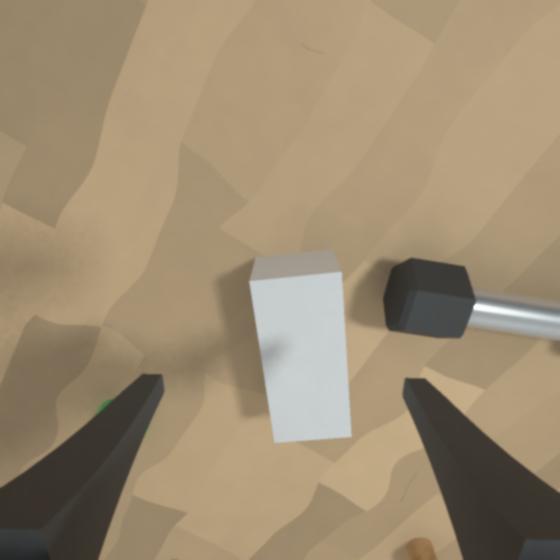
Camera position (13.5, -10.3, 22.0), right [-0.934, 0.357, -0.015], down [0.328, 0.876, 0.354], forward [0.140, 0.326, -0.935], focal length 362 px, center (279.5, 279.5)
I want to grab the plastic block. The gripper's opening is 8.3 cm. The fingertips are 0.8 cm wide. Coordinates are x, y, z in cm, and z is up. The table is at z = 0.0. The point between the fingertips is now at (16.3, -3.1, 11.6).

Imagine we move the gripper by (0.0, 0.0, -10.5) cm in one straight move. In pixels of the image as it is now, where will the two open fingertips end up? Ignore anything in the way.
(217, 277) and (351, 278)

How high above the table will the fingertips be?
1.1 cm

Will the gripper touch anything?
No

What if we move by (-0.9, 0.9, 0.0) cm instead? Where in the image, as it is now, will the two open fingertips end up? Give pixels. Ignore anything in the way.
(196, 394) and (433, 398)

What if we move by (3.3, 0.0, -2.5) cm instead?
(112, 368) and (308, 371)

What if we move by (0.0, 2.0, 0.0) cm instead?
(189, 425) and (417, 429)

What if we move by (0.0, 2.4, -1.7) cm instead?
(203, 403) and (405, 406)
